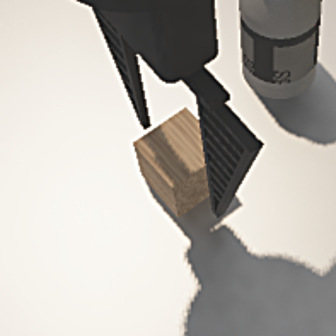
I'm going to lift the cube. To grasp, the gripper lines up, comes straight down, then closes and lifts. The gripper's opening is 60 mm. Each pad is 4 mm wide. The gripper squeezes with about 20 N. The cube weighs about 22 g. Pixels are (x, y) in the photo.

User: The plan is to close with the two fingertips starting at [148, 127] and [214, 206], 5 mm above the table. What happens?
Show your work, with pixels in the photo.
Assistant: Way in: clear.
The fingers overlap it by 28 mm from their tips.
Width at the pads: 32 mm
Once gripped, the pads press on it head-on.
Weight: about 22 g
Center of mass: [182, 162], 1 mm horizontally from the middle of where it's gripped
The pads can hold that.
Answer: It's held firmly, and lifts cleanly.
